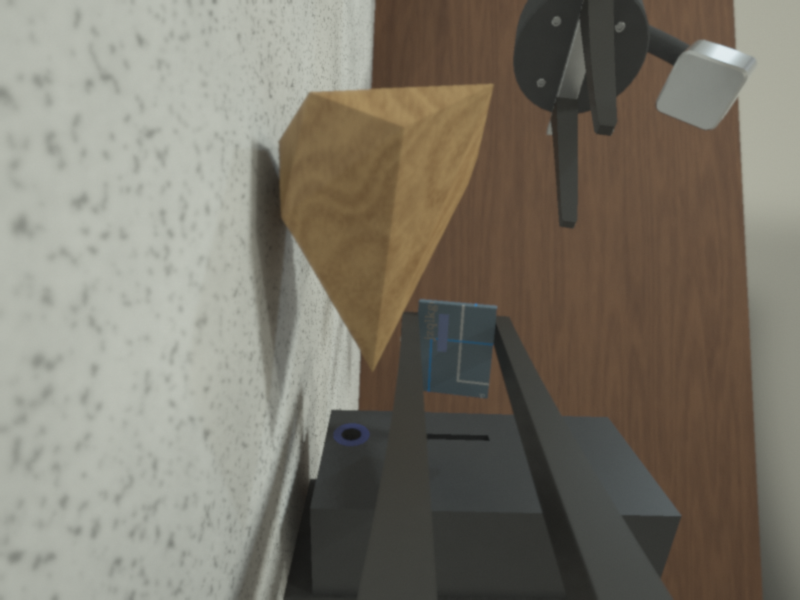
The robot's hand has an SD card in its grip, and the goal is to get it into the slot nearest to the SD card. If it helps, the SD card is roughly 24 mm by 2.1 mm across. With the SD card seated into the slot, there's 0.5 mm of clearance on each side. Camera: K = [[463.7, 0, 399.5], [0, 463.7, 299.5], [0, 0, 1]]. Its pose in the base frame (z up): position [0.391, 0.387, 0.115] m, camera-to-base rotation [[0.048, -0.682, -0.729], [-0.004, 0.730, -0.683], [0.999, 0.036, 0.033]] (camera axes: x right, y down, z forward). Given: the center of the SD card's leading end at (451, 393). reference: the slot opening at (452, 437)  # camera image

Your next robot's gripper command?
Turn the SD card 12 deg anticlockwise, as seen from its tail end. Move the SD card 2.0 mm to the right and 1.4 mm nearer to the camera. Then guide it straight in.
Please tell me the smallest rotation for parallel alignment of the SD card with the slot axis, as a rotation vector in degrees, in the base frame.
[-1, -1, 0]
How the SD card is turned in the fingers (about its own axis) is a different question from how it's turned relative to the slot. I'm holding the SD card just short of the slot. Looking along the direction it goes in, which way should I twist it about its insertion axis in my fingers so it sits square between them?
Counterclockwise
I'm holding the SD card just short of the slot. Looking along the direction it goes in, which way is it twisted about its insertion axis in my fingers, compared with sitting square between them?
Clockwise
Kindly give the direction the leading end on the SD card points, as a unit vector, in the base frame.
[-0.90, 0.44, 0.02]
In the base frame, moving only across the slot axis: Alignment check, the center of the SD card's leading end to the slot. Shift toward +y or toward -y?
+y
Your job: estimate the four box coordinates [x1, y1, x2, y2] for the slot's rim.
[416, 433, 489, 440]
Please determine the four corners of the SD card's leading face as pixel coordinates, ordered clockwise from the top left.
(416, 387), (487, 395), (487, 399), (415, 390)
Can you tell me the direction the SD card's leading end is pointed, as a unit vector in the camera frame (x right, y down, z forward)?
[-0.02, 0.94, 0.35]
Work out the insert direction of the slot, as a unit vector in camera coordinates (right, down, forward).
[-0.05, 0.94, 0.35]
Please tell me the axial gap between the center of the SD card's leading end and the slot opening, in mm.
16.3
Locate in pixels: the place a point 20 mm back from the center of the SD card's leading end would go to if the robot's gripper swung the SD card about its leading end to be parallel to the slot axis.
(456, 338)
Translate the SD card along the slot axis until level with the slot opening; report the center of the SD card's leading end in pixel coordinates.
(447, 433)
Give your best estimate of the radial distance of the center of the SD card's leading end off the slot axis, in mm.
2.4
